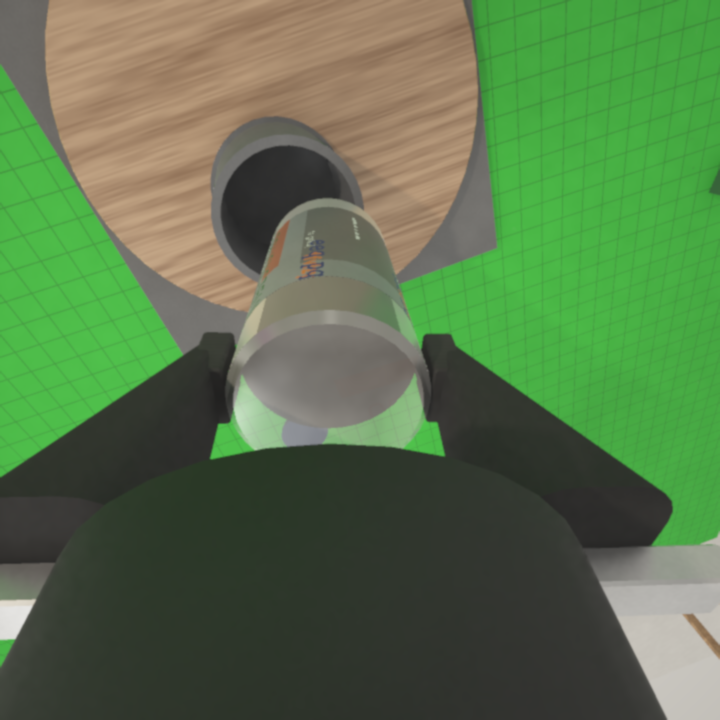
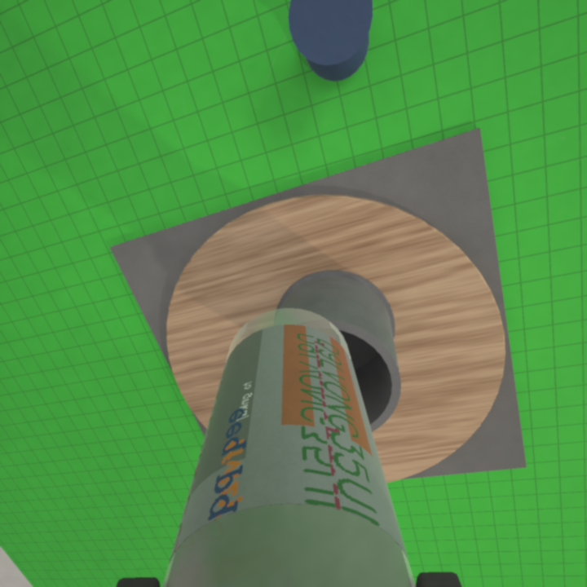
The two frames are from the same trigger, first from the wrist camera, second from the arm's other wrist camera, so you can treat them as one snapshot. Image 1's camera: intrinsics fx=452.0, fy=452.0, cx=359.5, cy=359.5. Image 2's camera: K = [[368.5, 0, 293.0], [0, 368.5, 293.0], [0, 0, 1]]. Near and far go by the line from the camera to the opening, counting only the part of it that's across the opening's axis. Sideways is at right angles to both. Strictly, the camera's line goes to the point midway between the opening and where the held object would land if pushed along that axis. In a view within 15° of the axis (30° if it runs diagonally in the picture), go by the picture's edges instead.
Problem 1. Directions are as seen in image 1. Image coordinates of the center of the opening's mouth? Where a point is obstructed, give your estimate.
(290, 218)

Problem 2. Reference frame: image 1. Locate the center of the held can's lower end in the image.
(328, 256)

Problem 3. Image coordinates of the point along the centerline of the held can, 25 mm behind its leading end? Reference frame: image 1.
(329, 280)

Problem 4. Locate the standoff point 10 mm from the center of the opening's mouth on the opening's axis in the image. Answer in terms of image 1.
(293, 226)

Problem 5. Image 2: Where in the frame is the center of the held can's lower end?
(288, 359)

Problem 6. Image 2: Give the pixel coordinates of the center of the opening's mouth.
(325, 385)

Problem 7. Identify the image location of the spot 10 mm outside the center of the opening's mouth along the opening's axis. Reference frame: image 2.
(323, 401)

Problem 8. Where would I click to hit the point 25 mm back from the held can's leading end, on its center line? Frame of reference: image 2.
(289, 403)

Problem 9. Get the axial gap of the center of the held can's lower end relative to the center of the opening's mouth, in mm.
5.0

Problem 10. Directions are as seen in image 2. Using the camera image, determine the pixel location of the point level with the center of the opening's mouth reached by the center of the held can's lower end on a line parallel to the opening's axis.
(291, 352)

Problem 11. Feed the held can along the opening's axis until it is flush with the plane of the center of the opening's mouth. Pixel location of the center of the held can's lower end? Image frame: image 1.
(326, 251)

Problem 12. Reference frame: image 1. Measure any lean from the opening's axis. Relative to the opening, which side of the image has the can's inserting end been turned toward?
Right

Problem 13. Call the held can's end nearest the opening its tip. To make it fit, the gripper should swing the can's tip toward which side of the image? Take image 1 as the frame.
Left

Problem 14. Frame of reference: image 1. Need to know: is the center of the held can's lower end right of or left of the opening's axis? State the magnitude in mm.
7.5 mm right

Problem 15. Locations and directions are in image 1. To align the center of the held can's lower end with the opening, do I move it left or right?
Left

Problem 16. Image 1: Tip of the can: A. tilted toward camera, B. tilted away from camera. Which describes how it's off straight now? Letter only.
B

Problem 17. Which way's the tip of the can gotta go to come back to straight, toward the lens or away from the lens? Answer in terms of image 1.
Toward

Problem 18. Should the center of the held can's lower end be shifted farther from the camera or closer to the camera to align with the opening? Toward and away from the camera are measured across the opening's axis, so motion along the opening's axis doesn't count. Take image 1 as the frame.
Closer
